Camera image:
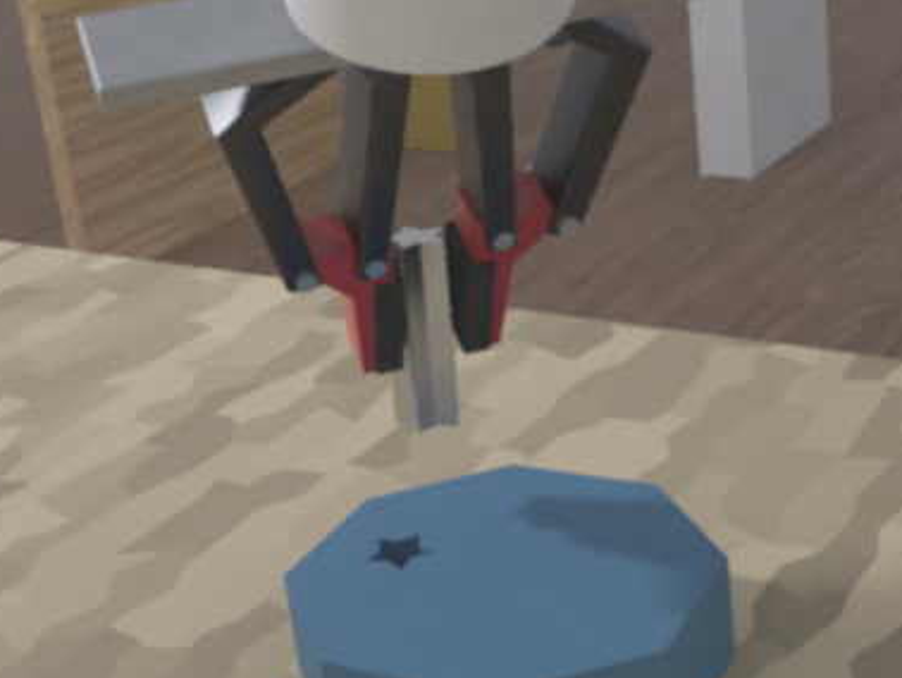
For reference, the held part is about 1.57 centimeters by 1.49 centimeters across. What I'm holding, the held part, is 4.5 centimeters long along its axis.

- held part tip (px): x=430, y=418
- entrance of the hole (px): x=399, y=551
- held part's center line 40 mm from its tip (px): x=416, y=256
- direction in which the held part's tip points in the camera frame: [0.10, 0.94, 0.32]
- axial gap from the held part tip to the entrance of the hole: 2.28 cm
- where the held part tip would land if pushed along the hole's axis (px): x=442, y=505

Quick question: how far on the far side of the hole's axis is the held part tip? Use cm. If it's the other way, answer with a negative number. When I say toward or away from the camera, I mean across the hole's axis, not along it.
1.92

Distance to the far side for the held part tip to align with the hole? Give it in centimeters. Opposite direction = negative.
-1.92

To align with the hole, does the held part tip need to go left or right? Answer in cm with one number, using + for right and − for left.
-1.13

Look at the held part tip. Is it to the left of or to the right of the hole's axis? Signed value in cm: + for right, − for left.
1.13

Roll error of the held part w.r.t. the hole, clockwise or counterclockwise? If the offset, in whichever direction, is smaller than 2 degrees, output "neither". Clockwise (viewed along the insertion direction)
clockwise

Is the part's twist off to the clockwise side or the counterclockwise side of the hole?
clockwise
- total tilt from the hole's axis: 3 degrees
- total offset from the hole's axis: 2.23 cm
